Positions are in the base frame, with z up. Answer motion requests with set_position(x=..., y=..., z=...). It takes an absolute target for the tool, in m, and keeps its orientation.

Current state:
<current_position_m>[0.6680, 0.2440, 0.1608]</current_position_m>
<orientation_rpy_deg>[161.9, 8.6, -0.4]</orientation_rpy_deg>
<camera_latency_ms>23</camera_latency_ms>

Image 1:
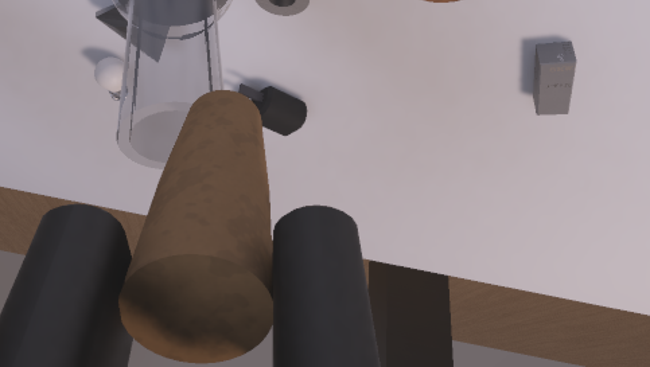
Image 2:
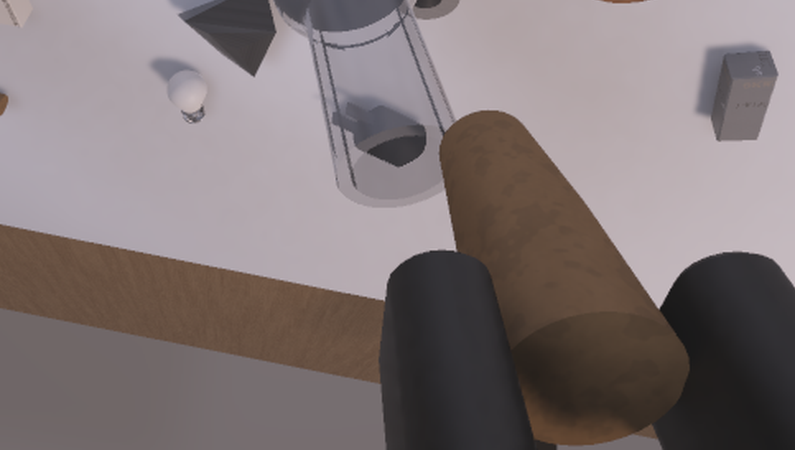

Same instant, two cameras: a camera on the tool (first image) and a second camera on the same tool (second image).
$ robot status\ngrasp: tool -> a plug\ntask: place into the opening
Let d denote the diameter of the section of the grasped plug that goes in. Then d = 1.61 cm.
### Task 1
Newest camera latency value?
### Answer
23 ms
